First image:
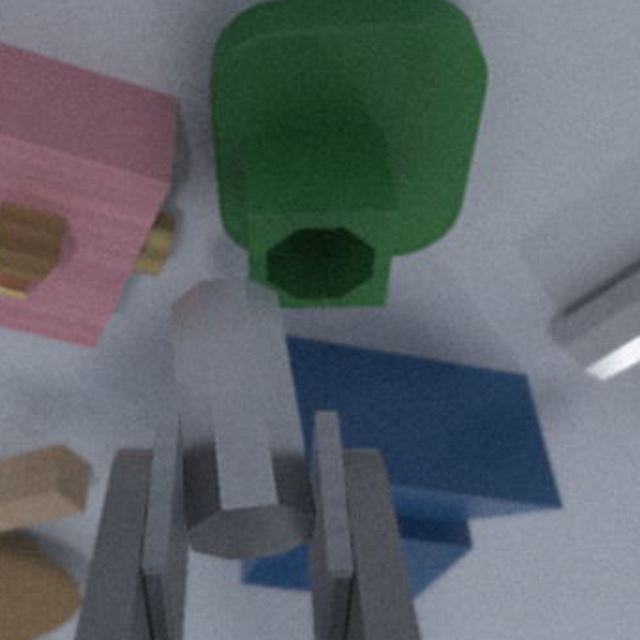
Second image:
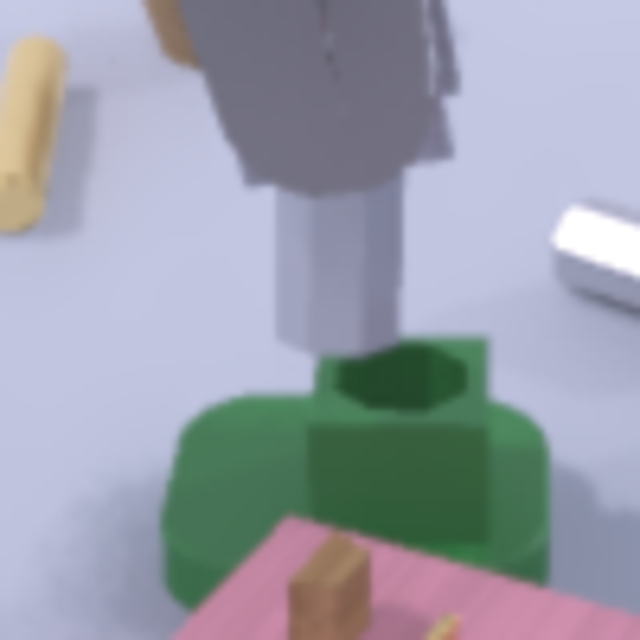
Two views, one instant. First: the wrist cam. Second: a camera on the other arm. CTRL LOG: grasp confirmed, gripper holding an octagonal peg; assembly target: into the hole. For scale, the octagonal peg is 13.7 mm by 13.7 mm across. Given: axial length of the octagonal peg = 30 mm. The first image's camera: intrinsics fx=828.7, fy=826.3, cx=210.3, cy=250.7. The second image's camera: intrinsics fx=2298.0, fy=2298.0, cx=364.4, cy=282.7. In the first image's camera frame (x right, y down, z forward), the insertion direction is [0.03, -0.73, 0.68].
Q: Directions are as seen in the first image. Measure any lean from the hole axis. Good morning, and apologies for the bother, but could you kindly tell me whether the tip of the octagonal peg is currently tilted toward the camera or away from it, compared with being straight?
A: Toward

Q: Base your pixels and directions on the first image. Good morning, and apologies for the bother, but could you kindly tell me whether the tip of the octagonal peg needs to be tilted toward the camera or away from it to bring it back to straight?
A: Away

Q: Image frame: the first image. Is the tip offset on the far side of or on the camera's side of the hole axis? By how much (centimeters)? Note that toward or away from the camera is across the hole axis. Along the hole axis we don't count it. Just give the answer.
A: 0.7 cm to the camera's side

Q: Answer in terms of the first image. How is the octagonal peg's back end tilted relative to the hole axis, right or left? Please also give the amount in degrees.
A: 7° right

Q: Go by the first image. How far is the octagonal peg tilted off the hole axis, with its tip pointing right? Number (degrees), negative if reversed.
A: -7
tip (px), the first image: [225, 311]
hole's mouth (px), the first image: [319, 265]
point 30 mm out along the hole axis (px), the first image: [334, 448]
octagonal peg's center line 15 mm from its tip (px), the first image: [237, 412]
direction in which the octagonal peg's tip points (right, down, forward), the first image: [-0.09, -0.75, 0.66]
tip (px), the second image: [337, 330]
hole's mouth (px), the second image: [401, 376]
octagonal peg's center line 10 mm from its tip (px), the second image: [339, 245]
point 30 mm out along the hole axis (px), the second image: [400, 144]
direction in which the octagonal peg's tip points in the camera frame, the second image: [-0.02, 0.93, 0.37]
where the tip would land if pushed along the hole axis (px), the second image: [339, 435]
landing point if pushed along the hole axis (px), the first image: [226, 237]
